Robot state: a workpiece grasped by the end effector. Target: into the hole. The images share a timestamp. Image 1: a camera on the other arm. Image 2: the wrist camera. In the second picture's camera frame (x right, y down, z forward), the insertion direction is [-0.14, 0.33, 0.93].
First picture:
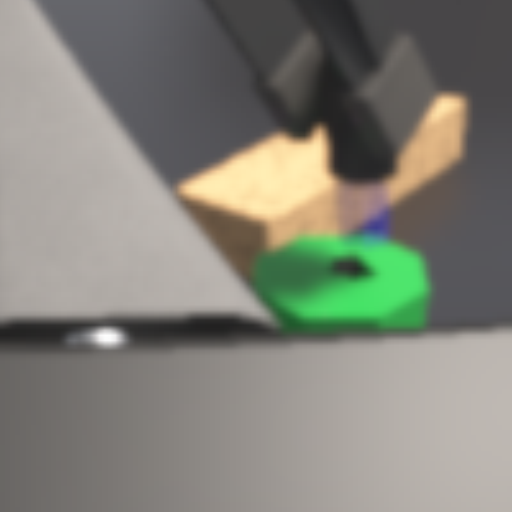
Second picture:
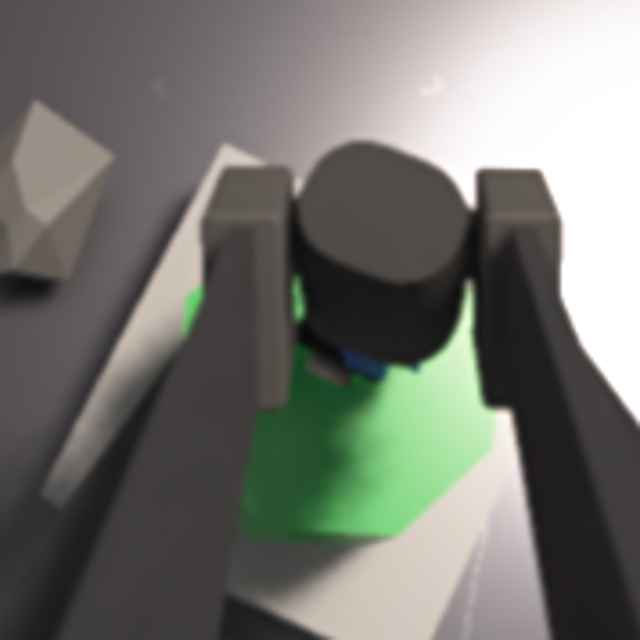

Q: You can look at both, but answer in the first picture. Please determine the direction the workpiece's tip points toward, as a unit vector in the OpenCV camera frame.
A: [0.07, 0.98, 0.21]

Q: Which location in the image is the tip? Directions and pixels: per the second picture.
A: (383, 331)

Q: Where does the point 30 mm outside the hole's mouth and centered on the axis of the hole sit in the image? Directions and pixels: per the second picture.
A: (380, 286)

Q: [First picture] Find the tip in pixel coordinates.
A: (364, 239)

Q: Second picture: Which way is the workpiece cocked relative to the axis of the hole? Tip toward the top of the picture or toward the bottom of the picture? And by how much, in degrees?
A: down, 4°

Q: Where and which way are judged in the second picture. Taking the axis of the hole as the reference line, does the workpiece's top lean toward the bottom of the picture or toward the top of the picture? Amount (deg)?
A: up, 4°

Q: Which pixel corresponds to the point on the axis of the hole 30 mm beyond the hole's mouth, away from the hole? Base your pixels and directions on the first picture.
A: (357, 147)

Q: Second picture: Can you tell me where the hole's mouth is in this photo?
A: (346, 336)

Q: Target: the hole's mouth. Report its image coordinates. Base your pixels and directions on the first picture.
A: (354, 266)

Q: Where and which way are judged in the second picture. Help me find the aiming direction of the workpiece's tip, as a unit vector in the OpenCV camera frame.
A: [0.00, 0.40, 0.92]

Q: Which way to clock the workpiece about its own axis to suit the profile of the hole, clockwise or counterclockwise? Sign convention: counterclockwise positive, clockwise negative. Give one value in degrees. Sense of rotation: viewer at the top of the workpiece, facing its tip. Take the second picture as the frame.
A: -2

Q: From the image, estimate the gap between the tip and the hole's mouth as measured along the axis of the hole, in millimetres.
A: 8.7 mm

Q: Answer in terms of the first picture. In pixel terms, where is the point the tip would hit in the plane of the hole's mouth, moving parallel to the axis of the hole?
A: (363, 272)

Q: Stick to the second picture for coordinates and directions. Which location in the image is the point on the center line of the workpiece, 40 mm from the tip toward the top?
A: (383, 225)

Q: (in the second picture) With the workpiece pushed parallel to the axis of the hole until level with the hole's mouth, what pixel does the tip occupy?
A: (373, 344)

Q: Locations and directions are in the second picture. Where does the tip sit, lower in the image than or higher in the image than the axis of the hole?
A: lower

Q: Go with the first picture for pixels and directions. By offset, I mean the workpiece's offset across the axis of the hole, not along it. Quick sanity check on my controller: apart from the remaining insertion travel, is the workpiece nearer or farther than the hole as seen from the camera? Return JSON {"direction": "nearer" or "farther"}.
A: {"direction": "nearer"}
